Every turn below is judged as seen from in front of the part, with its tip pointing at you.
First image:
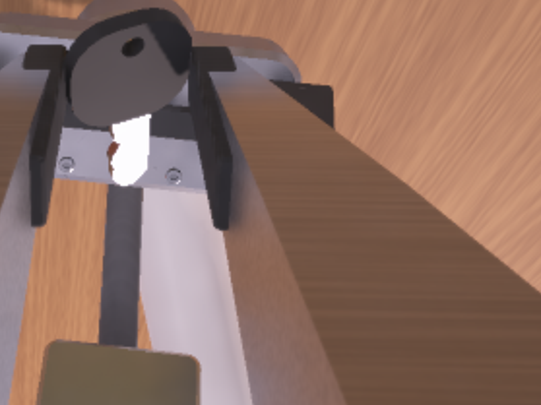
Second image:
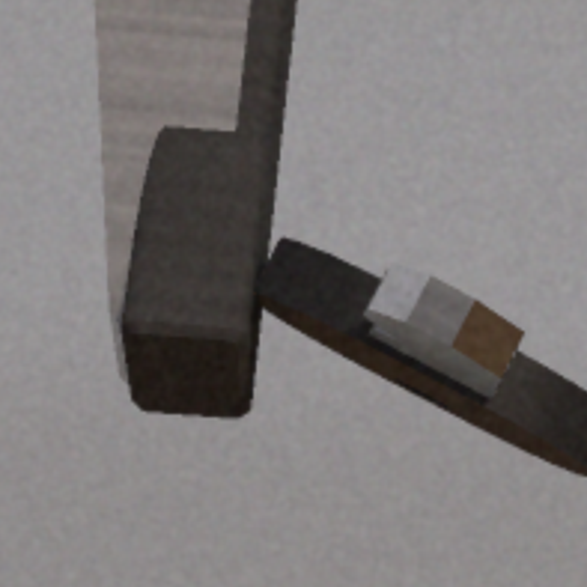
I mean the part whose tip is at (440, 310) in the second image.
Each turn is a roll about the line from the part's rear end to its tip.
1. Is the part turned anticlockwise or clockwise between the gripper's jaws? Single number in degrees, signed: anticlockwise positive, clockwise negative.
-23
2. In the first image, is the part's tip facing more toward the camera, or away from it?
Away
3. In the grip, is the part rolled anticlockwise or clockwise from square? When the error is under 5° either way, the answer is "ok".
Clockwise
